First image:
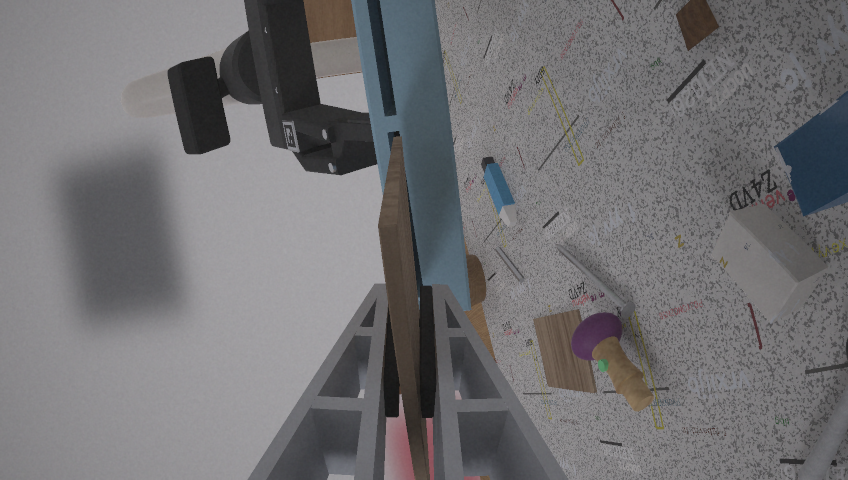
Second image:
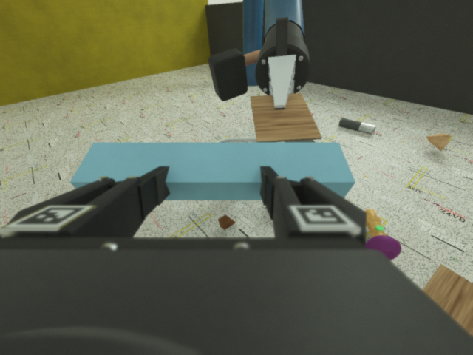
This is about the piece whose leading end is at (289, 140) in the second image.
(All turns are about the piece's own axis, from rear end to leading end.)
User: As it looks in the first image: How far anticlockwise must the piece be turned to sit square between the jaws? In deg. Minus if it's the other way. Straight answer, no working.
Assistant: -6.2

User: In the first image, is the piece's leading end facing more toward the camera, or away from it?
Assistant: Away

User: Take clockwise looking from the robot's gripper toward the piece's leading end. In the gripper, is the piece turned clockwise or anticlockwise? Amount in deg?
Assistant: 6.2 deg anticlockwise
